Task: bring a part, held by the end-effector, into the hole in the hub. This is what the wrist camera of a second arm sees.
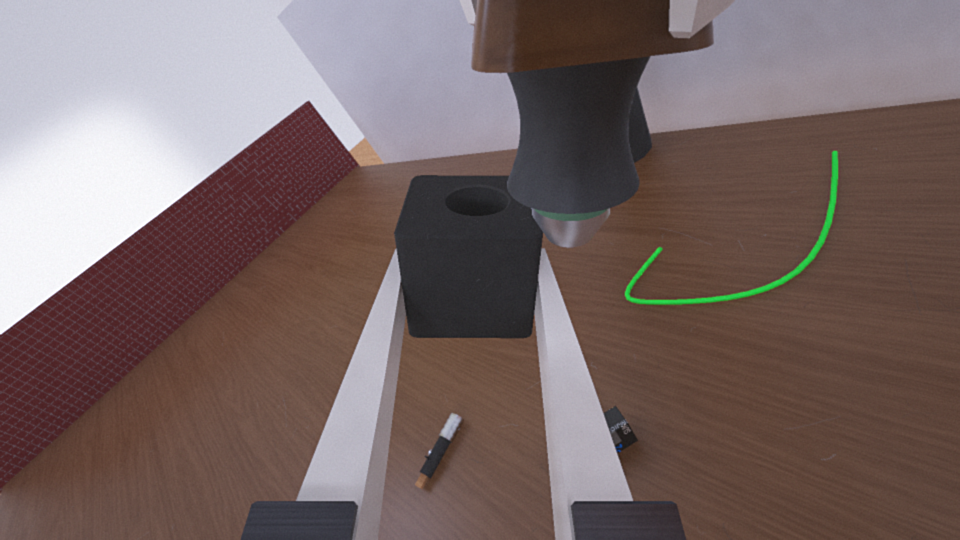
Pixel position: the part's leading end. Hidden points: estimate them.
(569, 234)
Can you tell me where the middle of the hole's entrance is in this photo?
(476, 199)
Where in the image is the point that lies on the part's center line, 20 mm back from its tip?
(572, 140)
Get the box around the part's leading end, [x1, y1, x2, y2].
[546, 222, 592, 247]
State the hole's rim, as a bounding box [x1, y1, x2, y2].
[445, 185, 508, 214]
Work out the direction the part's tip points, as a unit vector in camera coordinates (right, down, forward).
[0.11, 0.78, 0.61]
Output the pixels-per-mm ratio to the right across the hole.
3.8
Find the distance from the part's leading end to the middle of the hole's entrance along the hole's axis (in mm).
4
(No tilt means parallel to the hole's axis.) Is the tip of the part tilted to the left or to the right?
The tip is tilted to the right.
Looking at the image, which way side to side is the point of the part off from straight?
Right
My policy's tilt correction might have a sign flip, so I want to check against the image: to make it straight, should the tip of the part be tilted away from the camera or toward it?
The tip should be tilted toward the camera.
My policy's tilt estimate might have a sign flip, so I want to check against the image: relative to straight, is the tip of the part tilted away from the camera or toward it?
The tip is tilted away from the camera.
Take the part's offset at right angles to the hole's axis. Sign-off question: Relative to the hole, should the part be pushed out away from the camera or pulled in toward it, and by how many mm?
Out away from the camera, 21 mm
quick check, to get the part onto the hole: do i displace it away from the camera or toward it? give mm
away from the camera, 21 mm
